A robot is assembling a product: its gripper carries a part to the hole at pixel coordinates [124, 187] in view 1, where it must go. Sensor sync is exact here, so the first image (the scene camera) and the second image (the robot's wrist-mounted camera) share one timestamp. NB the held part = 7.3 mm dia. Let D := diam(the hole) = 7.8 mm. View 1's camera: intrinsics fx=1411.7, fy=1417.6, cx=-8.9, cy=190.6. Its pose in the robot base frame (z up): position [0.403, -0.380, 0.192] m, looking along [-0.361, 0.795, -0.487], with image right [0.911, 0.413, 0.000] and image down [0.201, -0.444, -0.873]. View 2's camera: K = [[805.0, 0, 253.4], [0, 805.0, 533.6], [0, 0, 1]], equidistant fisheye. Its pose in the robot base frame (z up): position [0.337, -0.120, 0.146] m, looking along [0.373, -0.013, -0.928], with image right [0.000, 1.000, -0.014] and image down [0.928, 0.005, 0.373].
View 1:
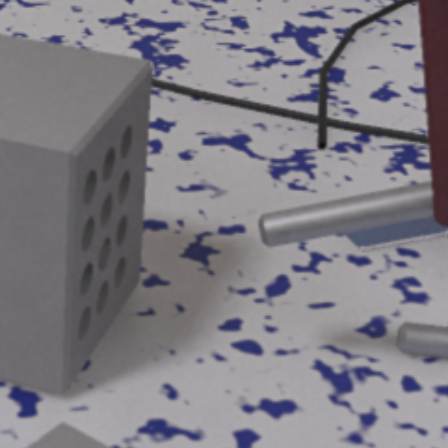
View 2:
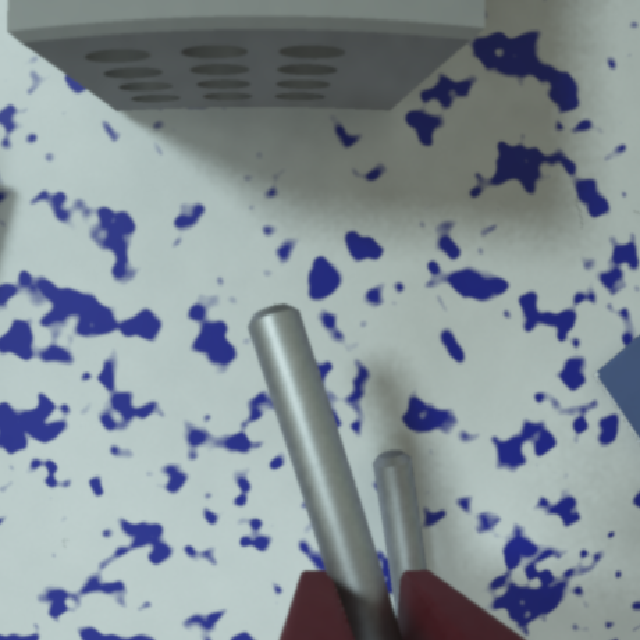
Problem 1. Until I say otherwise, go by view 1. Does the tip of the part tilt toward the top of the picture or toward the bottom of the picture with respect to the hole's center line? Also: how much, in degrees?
23° down
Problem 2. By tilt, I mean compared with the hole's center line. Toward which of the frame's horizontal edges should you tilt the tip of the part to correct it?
Toward the top edge
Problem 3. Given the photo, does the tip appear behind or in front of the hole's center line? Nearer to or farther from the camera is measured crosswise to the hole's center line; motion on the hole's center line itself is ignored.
In front
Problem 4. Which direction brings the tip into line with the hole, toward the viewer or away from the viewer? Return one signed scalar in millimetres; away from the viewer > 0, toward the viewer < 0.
4
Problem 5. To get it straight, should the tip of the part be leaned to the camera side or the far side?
Lean it 8° to the far side.
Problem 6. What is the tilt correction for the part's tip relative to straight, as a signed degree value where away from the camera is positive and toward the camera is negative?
+8°
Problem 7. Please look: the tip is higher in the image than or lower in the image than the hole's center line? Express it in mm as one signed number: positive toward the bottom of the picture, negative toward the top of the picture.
3
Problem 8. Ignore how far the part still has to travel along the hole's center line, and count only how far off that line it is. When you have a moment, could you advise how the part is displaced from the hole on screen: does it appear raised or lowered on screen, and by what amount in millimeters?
Lowered, 3 mm
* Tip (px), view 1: (260, 231)
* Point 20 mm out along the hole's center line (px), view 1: (209, 205)
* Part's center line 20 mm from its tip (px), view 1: (354, 213)
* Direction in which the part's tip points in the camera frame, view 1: [-0.96, 0.20, 0.22]
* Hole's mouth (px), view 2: (307, 69)
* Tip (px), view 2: (270, 309)
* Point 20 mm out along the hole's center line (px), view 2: (306, 216)
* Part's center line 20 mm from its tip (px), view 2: (316, 450)
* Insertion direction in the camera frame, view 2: [0.00, -0.93, -0.37]
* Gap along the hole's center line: 33 mm
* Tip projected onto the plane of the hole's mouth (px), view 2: (270, 71)
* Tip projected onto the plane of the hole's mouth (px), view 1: (116, 200)
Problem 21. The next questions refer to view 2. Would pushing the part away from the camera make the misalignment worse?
Yes
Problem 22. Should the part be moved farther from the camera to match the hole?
No
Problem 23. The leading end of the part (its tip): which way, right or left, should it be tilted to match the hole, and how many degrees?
Right, 19°
